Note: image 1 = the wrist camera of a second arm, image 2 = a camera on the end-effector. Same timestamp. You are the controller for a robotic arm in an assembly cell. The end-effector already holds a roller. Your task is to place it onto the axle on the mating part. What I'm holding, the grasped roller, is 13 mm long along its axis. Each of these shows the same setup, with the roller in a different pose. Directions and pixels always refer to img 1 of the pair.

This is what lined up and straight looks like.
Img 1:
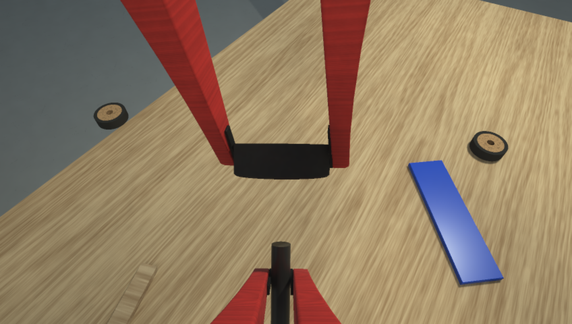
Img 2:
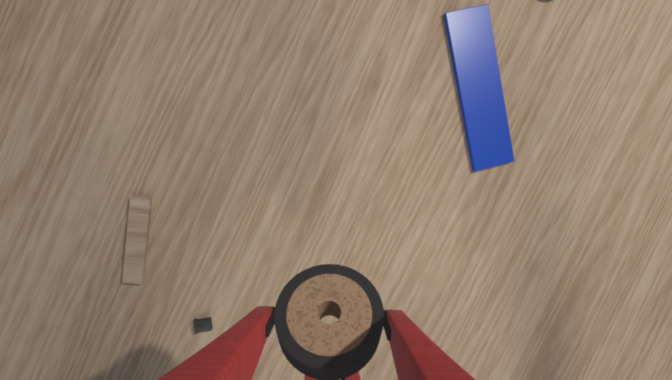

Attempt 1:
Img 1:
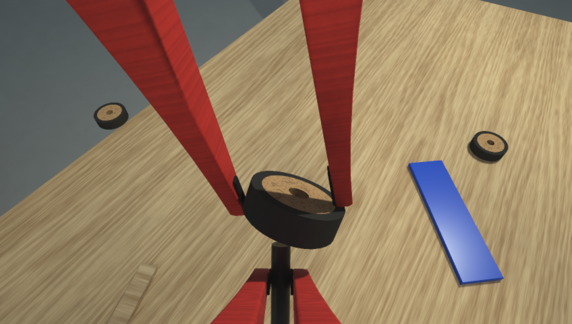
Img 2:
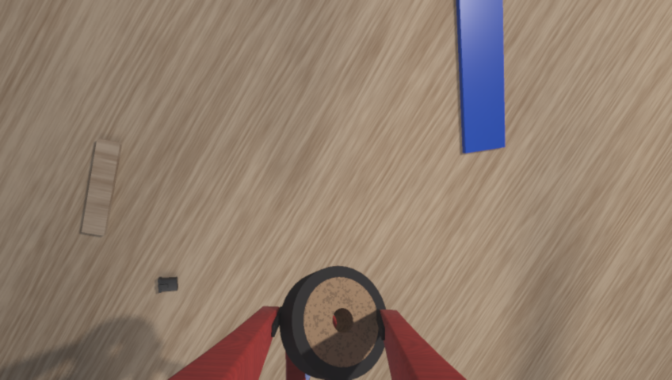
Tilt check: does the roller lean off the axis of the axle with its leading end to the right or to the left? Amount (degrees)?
18.0° left
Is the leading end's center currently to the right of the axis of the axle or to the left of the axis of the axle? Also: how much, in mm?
3.0 mm right
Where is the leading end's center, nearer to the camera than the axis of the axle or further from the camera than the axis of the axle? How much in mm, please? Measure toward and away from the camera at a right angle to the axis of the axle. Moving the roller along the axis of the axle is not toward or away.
2.4 mm nearer
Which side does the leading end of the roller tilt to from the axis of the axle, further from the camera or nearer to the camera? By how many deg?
15.7° further
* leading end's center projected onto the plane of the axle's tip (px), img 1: (288, 245)

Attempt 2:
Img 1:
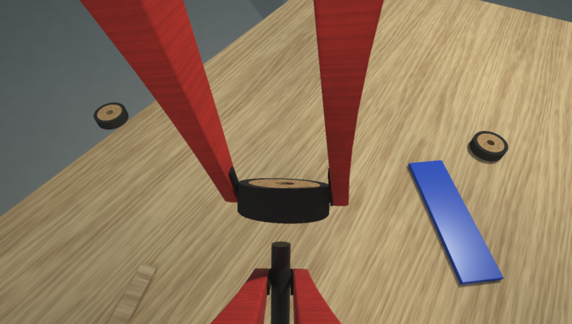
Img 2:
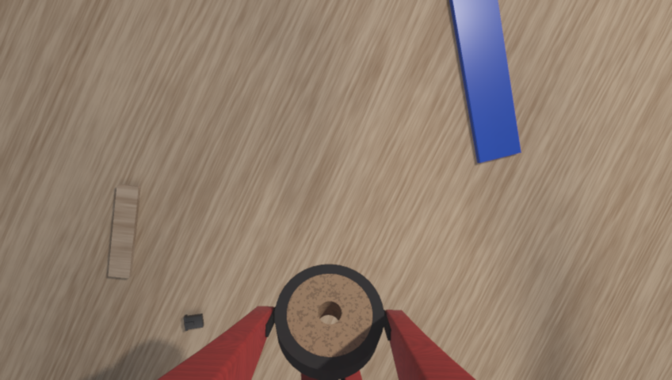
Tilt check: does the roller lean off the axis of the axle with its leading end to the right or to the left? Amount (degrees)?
1.6° left
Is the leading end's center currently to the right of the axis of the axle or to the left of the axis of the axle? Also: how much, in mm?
0.8 mm right
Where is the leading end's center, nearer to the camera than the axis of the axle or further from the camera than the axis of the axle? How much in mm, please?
5.4 mm further
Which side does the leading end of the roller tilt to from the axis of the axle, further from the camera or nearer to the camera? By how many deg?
1.1° further
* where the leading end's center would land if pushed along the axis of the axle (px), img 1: (282, 240)

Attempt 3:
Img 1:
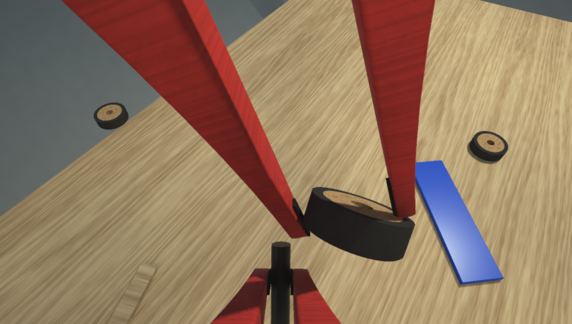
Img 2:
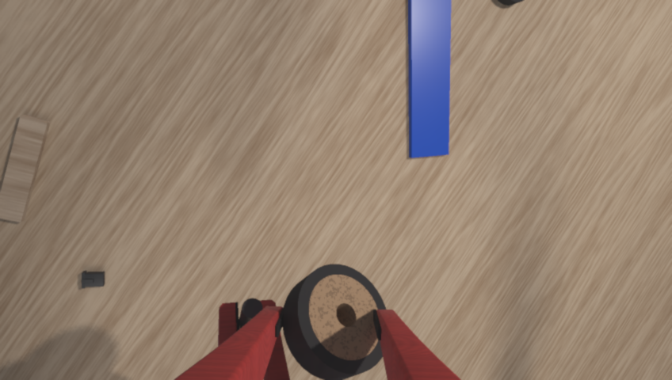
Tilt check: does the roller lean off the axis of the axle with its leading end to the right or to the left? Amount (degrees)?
16.3° left
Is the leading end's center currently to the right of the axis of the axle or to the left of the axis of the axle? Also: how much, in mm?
27.9 mm right
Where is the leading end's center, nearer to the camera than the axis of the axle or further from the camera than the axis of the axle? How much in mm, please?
9.6 mm nearer
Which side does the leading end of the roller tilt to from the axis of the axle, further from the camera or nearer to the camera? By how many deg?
3.7° further
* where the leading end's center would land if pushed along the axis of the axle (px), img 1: (351, 253)
